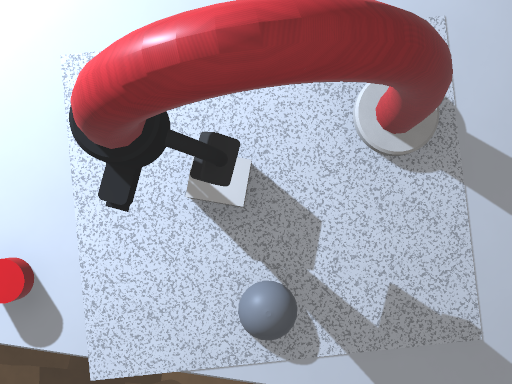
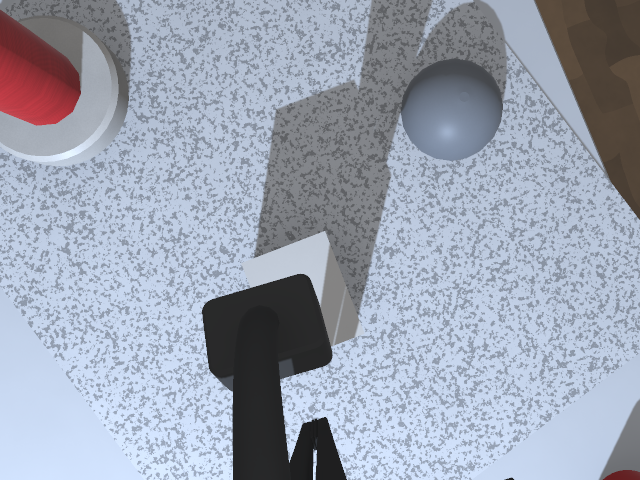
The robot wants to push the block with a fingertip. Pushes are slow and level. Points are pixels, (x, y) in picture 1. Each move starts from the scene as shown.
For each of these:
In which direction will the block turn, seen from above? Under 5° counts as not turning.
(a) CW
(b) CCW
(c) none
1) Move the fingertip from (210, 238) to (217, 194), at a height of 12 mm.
c
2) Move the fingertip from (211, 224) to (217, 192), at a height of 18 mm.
c
